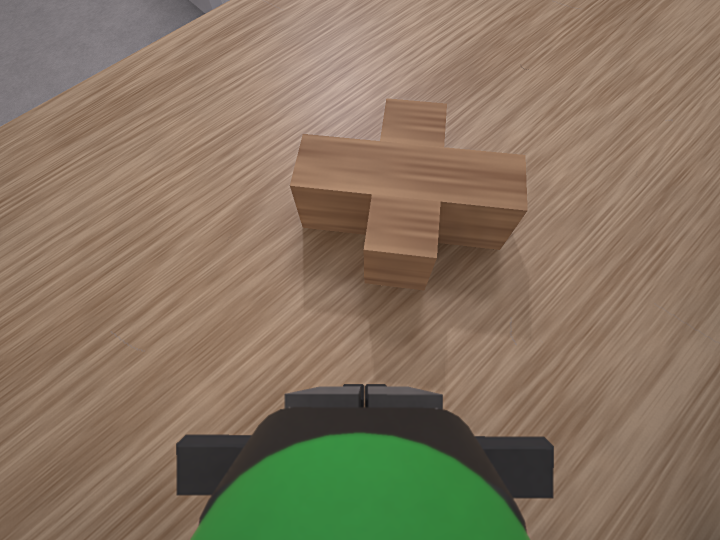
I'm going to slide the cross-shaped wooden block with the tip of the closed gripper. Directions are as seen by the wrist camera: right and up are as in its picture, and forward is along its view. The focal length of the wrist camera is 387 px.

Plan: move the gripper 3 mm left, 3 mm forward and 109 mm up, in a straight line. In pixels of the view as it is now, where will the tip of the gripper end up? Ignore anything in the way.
[356, 109]

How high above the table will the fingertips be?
52 mm

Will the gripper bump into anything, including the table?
Yes
